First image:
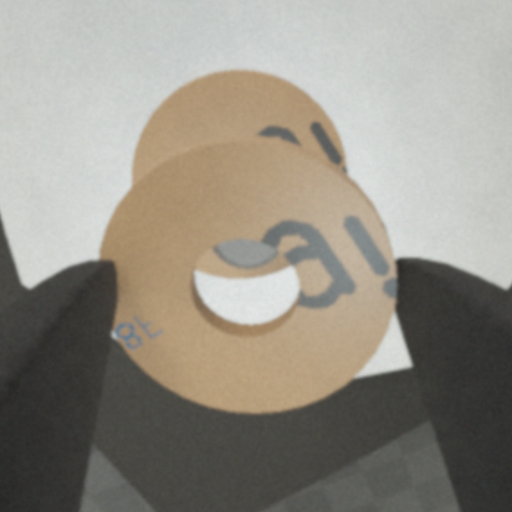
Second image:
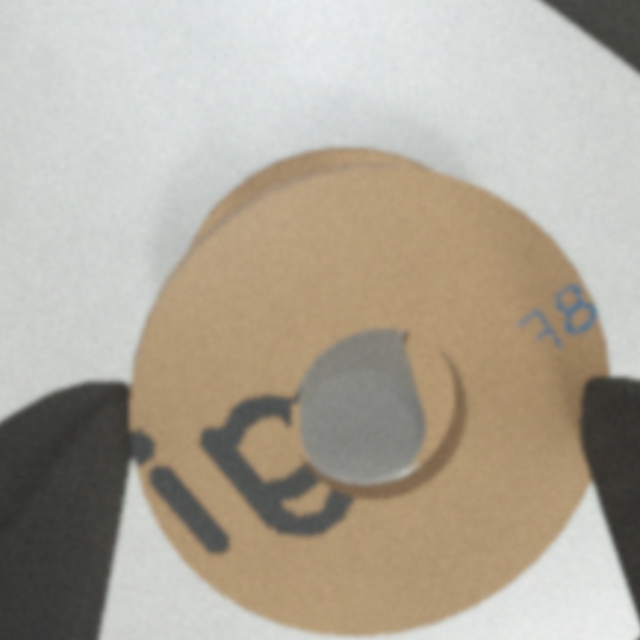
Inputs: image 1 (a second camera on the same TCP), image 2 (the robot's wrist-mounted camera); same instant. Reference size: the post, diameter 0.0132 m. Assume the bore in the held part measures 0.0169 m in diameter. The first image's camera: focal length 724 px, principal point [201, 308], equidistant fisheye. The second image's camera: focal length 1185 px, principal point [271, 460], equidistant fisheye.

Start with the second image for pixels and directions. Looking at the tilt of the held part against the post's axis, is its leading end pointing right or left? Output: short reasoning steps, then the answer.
Leading end at [370, 402]
10 mm back along its center line: [394, 434]
If it were straight, that would be at [377, 442]
The difference has a component of 17.5 px right
At about 11.21 px/mm, that's 17.5 / 11.21 = 1.6 mm
Its tail end leans asin(1.6 / 10) = 9° that way, so its leading end points left
Final answer: left
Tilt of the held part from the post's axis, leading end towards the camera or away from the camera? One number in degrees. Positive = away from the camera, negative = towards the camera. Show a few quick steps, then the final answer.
Leading end at [370, 402]
10 mm back along its center line: [394, 434]
If it were straight, that would be at [377, 442]
The difference has a component of 5.1 px towards the camera
At about 10.29 px/mm, that's 5.1 / 10.29 = 0.5 mm
Its tail end leans asin(0.5 / 10) = 3° that way, so its leading end points away from the camera
Final answer: +3
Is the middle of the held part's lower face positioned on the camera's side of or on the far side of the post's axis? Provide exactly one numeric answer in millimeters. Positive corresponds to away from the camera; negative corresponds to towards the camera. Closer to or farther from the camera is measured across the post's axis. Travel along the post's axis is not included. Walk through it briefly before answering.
The second image: leading end at [370, 402], post at [363, 433]
The first image: leading end at [247, 277], post at [248, 234]
Let g be the gap along the axis, d the offset away from the second image's camera, and s the offset to the right in the second image
s ≈ 1.2 mm
In the second image it looks -2.9 mm out along the axis: 0.39 g + 0.92 d - 0.01 s = -2.9
In the first image it looks 6.8 mm out along the axis: 0.31 g - 0.95 d + 0.02 s = 6.8
Solving: g = 5.3 mm, d = -5.4 mm
Final answer: -5.4
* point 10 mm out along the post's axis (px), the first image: [251, 254]
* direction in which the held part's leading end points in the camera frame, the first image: [0.16, -0.47, 0.87]
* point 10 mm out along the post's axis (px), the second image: [369, 473]
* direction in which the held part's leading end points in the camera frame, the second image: [-0.13, -0.33, 0.94]
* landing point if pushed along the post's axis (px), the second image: [367, 383]
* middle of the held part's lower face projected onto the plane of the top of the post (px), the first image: [245, 265]
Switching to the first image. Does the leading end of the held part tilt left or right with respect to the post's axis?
right
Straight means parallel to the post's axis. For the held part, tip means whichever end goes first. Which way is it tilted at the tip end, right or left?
right
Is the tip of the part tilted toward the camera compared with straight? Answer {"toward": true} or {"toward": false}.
{"toward": true}
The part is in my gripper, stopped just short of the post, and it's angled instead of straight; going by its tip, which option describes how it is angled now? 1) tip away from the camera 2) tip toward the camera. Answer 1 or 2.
2
